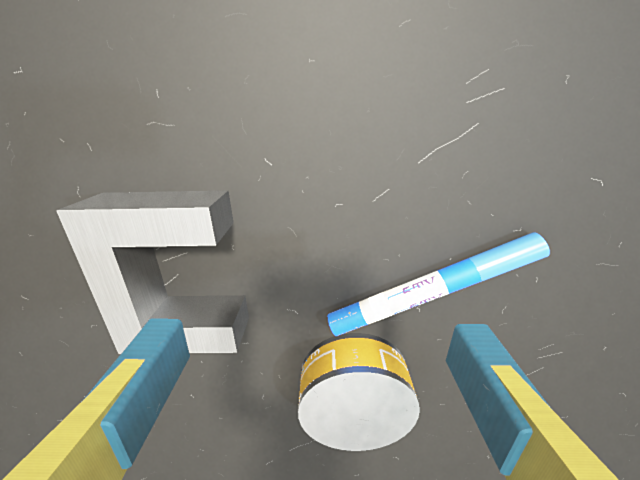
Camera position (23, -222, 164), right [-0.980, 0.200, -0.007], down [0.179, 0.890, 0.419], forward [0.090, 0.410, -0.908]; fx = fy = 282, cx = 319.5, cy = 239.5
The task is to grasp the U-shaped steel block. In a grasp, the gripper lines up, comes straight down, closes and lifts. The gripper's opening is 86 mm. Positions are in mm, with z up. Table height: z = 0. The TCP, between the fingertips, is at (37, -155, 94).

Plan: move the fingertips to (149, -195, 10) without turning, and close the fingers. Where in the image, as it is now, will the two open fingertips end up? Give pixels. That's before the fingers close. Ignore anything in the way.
(41, 207) and (190, 210)

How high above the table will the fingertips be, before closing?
10 mm

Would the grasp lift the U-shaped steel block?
No
